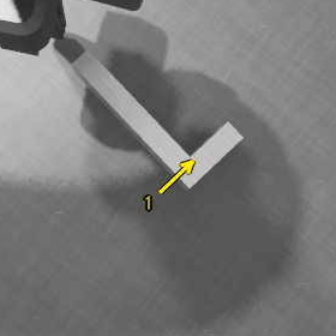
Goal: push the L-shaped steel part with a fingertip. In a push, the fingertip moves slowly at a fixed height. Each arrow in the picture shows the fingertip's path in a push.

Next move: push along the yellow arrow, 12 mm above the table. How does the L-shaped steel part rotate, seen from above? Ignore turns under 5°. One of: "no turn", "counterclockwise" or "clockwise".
counterclockwise
